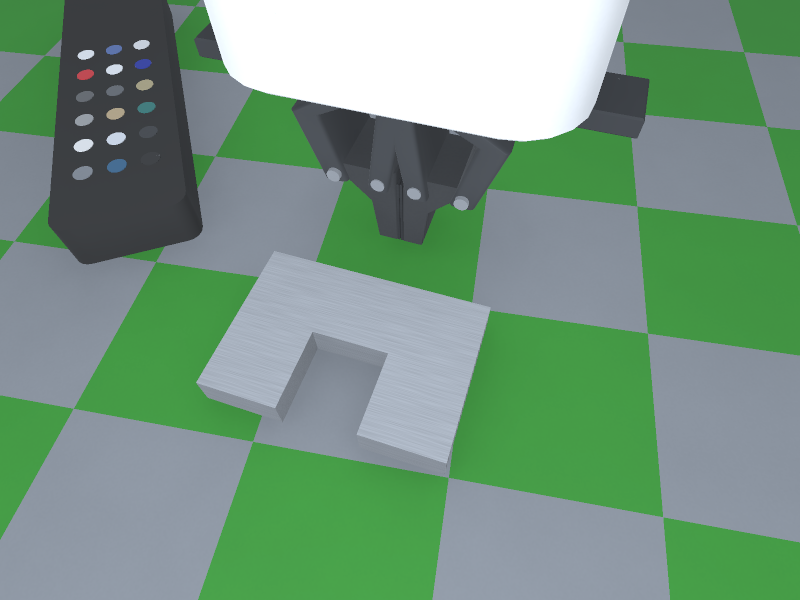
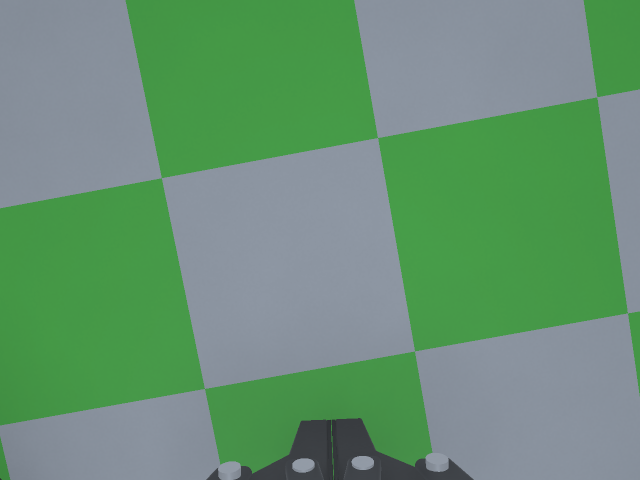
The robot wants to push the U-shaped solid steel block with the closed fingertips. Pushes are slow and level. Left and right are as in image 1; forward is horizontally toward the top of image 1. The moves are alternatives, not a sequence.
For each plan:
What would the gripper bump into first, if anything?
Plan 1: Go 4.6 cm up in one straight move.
Nothing
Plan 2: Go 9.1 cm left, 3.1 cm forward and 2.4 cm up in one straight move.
Nothing
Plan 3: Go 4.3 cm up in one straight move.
Nothing
